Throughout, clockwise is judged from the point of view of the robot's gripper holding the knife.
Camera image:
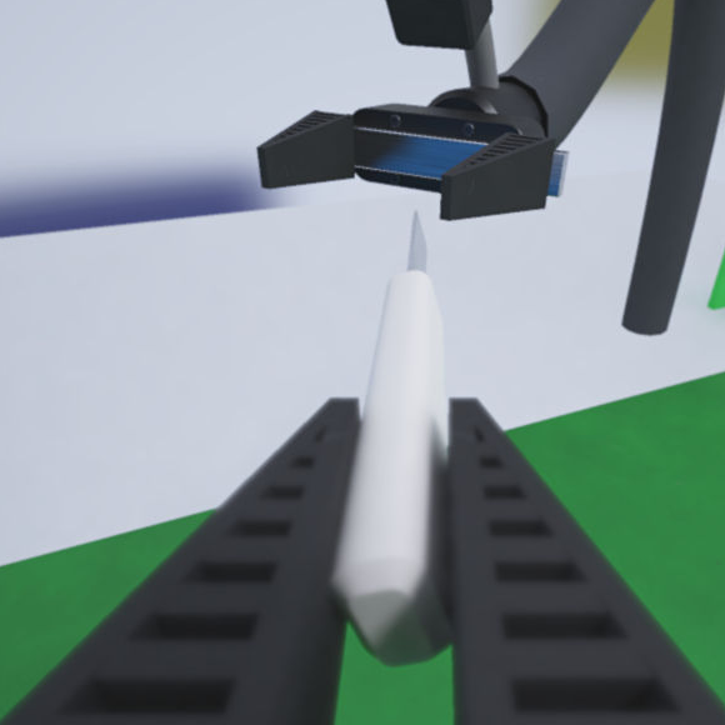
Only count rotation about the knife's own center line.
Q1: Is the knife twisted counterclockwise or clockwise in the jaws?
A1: counterclockwise
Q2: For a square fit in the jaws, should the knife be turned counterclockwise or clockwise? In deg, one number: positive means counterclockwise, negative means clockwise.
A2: -16
